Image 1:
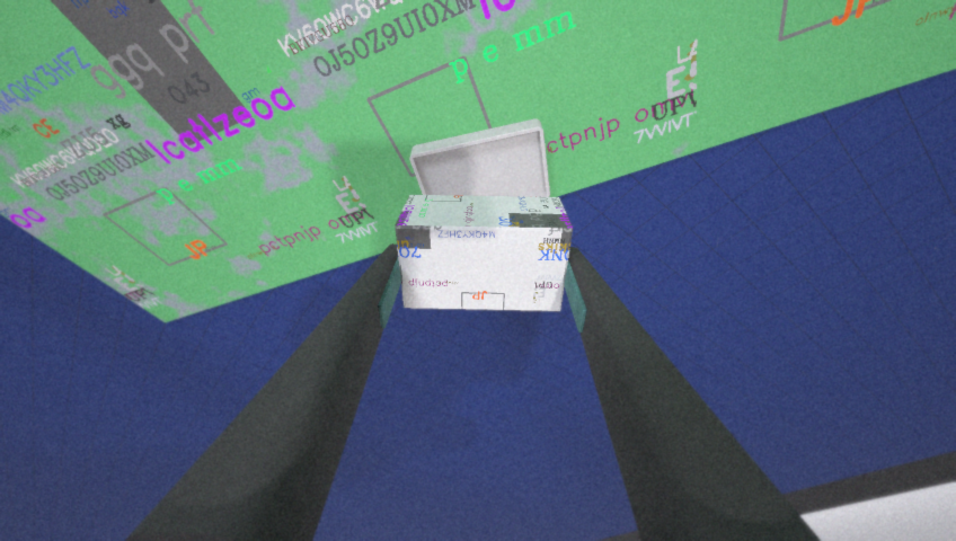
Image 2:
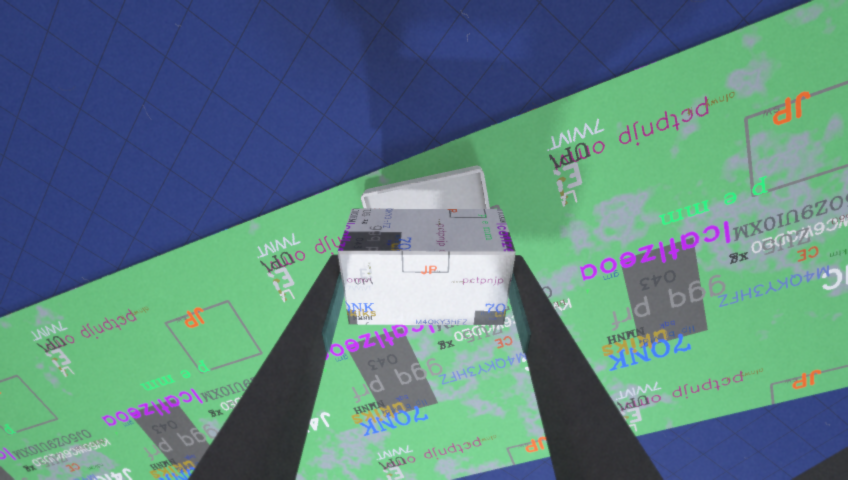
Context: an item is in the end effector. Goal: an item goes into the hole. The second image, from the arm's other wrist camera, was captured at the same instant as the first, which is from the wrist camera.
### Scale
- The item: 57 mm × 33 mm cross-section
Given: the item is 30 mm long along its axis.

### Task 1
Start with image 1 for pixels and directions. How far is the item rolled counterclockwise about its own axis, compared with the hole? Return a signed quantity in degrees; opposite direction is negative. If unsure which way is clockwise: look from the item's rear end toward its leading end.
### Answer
-13
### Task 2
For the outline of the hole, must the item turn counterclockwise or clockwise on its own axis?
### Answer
counterclockwise
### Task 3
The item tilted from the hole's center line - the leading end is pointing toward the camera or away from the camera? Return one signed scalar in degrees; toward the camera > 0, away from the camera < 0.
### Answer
-12
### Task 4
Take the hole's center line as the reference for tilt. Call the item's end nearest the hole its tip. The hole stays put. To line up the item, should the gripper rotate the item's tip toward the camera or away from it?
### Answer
Rotate the tip 12° toward the camera.
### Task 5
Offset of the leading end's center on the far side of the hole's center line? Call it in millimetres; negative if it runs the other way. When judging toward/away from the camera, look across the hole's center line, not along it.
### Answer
2
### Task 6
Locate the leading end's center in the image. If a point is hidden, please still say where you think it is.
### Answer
[483, 234]
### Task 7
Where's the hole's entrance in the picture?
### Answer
[482, 178]
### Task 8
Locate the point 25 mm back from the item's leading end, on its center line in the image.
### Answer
[482, 265]
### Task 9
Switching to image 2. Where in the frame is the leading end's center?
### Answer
[426, 243]
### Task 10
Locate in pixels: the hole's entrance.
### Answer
[428, 217]
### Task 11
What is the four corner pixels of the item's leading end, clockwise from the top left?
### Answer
[354, 209], [499, 209], [491, 274], [361, 273]
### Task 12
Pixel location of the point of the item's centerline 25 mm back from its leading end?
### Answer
[426, 283]
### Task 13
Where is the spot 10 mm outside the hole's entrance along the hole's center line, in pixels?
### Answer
[427, 224]
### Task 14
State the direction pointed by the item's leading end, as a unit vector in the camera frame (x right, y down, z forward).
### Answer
[0.01, -0.55, 0.83]
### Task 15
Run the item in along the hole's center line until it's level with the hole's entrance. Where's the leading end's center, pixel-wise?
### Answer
[429, 213]
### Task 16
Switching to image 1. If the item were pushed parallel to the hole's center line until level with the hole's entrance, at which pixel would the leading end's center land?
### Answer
[481, 182]
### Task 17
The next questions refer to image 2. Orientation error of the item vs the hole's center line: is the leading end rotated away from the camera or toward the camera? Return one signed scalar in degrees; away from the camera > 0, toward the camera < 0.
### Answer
-12
